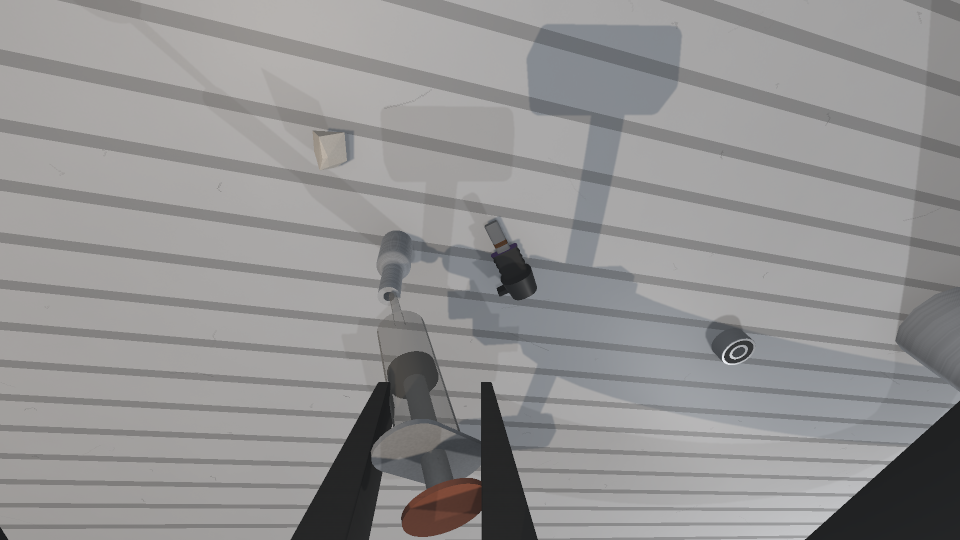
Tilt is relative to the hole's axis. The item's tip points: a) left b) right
a
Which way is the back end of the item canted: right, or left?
It's canted right.
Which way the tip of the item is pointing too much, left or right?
It points too much to the left.
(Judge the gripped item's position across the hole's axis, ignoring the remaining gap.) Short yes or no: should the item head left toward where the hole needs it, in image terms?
Yes
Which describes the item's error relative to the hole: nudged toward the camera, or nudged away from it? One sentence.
It's nudged toward the camera.
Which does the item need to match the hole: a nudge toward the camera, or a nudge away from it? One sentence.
It needs a nudge away from the camera.
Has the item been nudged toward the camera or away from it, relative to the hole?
Toward it
